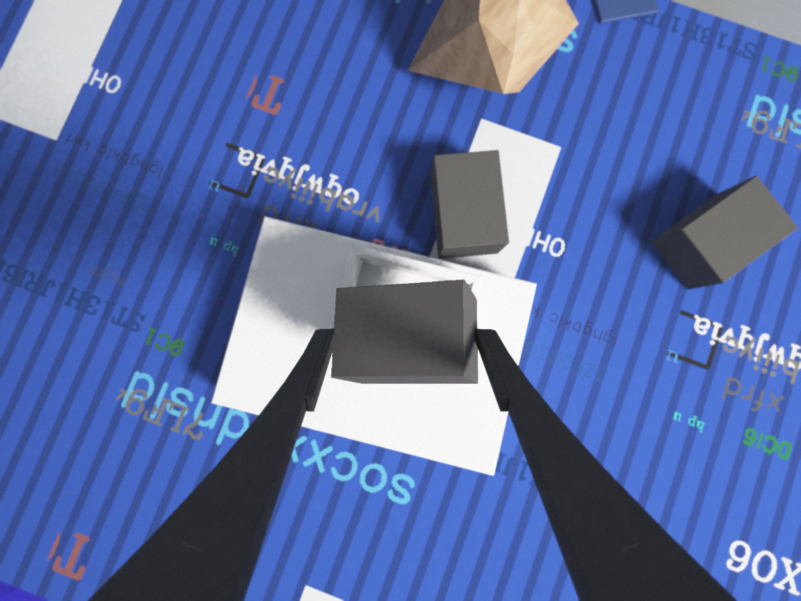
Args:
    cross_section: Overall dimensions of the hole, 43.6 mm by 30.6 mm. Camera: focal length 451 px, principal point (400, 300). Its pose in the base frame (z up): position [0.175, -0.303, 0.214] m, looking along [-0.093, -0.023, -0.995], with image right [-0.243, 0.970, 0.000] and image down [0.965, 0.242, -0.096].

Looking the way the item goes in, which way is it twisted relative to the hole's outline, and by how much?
Counterclockwise, 14°
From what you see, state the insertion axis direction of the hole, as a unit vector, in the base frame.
[0.00, 0.00, -1.00]
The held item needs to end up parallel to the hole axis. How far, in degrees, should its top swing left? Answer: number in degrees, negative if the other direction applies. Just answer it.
-18
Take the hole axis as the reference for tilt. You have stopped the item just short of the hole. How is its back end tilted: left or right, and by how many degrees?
Left, 18°
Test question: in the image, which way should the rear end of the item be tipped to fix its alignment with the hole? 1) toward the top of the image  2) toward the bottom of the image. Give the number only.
2
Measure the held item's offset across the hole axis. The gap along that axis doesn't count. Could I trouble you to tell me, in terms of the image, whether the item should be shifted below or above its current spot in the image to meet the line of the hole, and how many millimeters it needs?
Above, 13 mm
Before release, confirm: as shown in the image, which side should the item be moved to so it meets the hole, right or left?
Left
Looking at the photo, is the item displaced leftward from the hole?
No
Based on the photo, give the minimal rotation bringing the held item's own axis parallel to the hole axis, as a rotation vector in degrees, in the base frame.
[-20, 4, 0]
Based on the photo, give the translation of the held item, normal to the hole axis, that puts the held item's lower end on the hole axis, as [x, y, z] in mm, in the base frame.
[-11.4, -7.5, 0.0]
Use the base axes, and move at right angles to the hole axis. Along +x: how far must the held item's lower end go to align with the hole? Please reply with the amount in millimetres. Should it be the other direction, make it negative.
-11
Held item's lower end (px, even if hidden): (418, 342)
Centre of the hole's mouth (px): (404, 308)
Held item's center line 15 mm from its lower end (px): (405, 334)
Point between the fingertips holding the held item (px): (405, 333)
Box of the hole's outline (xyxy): [339, 256, 469, 361]
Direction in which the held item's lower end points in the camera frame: [0.31, 0.25, 0.92]
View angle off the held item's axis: 18°
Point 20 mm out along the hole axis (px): (405, 303)
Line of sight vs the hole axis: 5°
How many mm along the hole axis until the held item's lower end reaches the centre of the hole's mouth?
Can't tell exactly when looking along the axis: roughly 0 to 18 mm. A look from the side would settle it.
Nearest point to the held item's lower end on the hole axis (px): (405, 305)
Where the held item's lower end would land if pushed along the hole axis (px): (416, 342)
